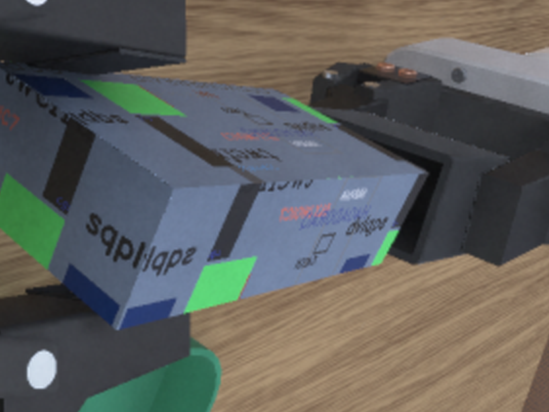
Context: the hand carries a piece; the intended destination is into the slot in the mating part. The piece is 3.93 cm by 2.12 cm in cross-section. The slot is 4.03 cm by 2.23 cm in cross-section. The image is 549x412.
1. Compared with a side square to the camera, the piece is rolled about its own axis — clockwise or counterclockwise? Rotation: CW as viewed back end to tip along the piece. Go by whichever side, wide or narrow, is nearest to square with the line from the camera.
clockwise
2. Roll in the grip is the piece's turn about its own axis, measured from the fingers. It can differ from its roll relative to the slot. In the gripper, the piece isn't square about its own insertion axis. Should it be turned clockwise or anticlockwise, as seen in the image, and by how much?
anticlockwise, 29°
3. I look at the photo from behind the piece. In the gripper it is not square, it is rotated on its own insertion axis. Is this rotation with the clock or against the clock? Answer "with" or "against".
with
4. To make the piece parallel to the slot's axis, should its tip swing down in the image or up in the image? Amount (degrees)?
down, 1 degree
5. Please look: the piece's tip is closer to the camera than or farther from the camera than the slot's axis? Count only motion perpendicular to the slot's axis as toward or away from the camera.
closer
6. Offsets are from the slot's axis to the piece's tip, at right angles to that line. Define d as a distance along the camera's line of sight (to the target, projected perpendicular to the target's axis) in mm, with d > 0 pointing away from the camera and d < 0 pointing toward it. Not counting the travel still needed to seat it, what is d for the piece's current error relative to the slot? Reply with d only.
-7.0
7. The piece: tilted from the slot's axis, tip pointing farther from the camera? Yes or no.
yes
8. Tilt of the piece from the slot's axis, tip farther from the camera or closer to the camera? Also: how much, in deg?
farther, 2 degrees
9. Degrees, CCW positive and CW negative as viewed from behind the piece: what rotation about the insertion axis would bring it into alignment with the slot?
10°
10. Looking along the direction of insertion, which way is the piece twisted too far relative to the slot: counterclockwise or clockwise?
clockwise
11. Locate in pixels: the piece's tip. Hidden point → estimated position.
[327, 173]
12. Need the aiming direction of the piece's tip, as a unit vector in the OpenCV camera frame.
[0.64, -0.05, 0.77]
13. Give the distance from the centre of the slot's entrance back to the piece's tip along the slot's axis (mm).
24.1 mm
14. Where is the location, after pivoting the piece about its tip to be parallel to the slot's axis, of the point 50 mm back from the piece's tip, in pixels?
[177, 175]
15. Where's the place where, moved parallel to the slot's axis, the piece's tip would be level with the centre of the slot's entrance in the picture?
[378, 172]
